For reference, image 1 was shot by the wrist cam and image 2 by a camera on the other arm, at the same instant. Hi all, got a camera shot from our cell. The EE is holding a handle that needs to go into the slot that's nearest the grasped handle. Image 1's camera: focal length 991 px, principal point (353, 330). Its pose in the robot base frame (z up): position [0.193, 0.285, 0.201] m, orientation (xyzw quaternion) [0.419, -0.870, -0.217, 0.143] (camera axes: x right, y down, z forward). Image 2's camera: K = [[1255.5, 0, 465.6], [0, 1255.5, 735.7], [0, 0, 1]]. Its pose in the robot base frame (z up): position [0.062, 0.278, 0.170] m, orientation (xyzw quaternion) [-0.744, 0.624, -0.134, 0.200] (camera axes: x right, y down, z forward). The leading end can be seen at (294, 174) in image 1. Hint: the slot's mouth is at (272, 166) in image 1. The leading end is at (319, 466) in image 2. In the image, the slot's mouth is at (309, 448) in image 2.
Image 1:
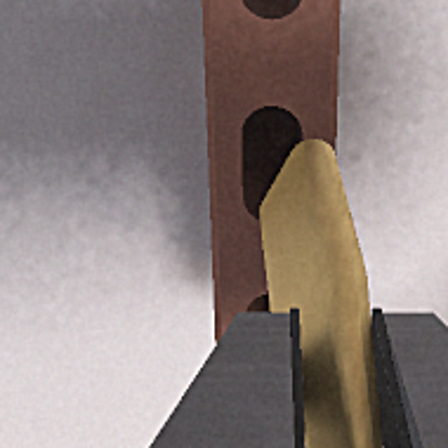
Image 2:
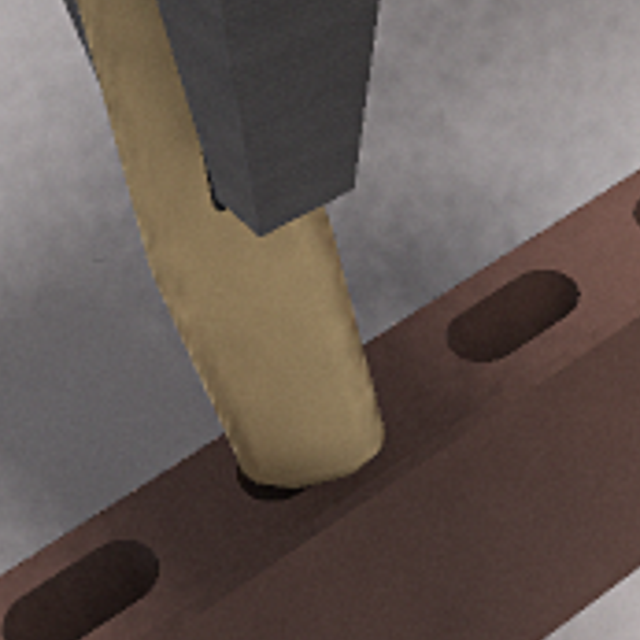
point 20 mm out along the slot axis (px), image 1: (271, 219)
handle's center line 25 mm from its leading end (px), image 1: (311, 262)
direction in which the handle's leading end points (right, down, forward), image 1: [-0.13, -0.59, 0.80]
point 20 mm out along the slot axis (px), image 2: (277, 315)
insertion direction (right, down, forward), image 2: [0.05, 0.46, 0.88]
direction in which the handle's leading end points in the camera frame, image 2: [0.09, 0.35, 0.93]
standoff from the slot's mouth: 1 mm
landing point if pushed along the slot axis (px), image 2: (320, 470)
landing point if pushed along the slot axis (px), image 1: (294, 172)
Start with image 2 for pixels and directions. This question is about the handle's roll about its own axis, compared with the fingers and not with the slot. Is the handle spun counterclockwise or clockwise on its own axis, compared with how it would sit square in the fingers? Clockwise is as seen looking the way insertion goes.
clockwise
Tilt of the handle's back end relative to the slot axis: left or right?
left
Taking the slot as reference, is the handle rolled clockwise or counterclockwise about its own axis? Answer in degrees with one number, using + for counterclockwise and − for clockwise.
-27.5
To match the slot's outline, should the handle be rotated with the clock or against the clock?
against
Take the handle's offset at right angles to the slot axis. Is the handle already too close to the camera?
Yes
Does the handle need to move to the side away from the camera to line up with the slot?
Yes
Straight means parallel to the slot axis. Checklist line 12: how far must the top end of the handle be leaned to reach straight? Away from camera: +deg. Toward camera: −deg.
6.4°
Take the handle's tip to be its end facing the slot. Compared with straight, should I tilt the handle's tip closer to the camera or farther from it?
Closer to the camera.
